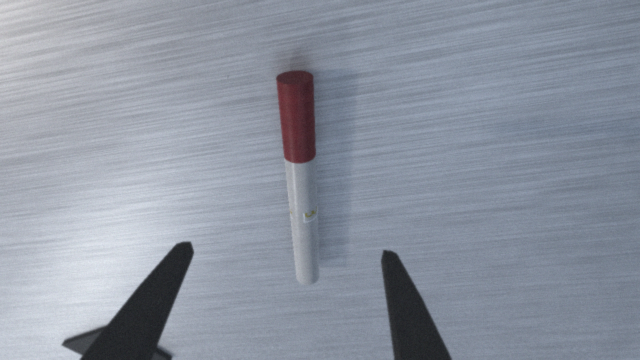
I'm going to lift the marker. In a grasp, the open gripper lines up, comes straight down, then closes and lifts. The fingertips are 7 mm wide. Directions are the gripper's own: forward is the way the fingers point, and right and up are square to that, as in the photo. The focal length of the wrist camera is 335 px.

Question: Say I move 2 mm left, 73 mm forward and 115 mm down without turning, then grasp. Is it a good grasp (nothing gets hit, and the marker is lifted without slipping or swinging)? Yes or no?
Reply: No

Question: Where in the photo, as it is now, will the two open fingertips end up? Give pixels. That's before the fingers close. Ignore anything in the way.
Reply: (256, 273) and (343, 277)

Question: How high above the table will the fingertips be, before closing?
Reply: 4 mm
